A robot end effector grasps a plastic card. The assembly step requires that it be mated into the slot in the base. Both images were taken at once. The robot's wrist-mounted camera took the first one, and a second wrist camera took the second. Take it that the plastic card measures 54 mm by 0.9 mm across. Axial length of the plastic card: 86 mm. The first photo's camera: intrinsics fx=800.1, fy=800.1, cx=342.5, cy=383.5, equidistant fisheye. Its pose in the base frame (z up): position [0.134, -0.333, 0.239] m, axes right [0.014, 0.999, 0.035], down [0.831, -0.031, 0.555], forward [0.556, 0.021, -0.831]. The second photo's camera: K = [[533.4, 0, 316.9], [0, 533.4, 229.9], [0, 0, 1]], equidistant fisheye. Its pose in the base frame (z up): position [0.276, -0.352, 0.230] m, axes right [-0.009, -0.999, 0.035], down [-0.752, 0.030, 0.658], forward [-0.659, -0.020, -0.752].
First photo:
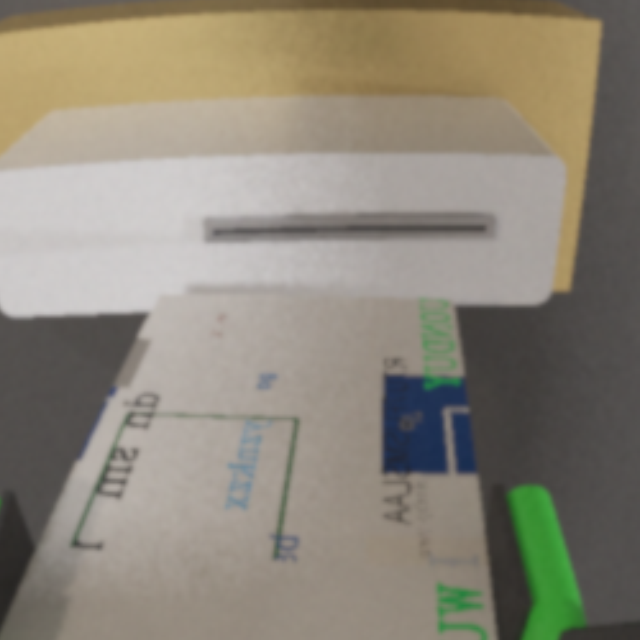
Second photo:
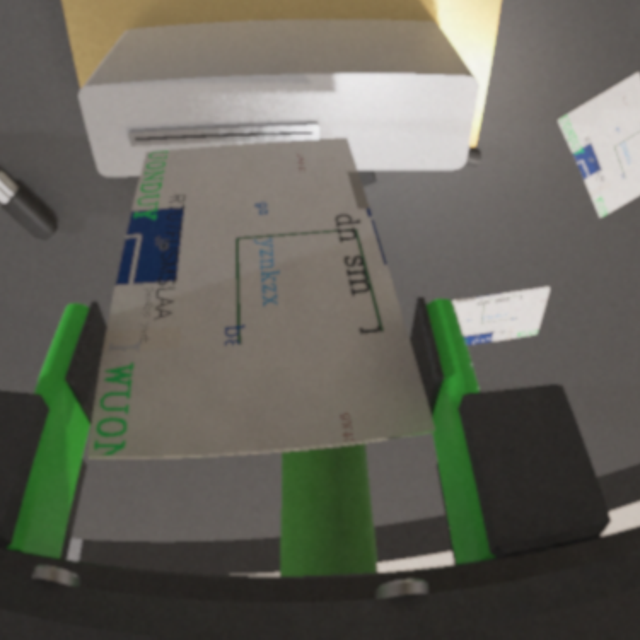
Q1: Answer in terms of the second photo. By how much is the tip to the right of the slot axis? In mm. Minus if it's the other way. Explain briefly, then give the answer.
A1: Tip at (246, 144), slot at (221, 135)
Gap along the axis ≈ 16.2 mm
Pushed straight in, it lands at (250, 115)
Its miss has a component of 24.6 px to the right
Scale that way ≈ 3.39 px/mm
Offset = 24.6 / 3.39 = 7.3 mm
=> 7.3
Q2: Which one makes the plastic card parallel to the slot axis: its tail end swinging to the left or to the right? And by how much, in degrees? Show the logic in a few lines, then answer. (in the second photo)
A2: Tip at (246, 144)
50 mm back along its center line: (250, 281)
If it were straight, that would be at (228, 283)
The difference has a component of 20.8 px to the right
At about 5.17 px/mm, that's 20.8 / 5.17 = 4.0 mm
Its tail end leans asin(4.0 / 50) = 5° that way, so its tip points to the left
=> Left, 5°
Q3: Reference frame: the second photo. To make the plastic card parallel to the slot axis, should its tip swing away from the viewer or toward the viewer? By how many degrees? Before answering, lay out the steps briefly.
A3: Tip at (246, 144)
50 mm back along its center line: (250, 281)
If it were straight, that would be at (228, 283)
The difference has a component of 4.3 px toward the viewer
At about 3.54 px/mm, that's 4.3 / 3.54 = 1.2 mm
Its tail end leans asin(1.2 / 50) = 1° that way, so its tip points away from the viewer
=> Toward, 1°
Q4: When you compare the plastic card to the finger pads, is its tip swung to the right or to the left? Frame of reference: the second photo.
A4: Left
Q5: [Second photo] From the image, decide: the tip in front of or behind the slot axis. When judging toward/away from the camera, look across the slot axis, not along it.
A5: In front
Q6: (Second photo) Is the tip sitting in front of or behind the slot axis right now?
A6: In front
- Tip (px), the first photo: (304, 297)
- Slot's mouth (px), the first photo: (350, 228)
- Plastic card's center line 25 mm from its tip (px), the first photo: (290, 372)
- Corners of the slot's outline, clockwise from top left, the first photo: (217, 229), (481, 225), (481, 231), (218, 234)
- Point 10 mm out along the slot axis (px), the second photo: (217, 153)
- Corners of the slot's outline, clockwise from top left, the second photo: (137, 137), (309, 131), (309, 134), (138, 141)
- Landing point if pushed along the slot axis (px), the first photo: (305, 259)
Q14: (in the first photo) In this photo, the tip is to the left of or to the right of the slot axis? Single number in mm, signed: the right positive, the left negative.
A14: -9.3
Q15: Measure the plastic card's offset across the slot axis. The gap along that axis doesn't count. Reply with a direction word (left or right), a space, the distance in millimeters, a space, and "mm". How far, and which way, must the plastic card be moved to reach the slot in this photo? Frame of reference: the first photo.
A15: right 9.3 mm
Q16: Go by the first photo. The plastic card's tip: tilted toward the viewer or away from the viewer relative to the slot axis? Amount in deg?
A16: 0°
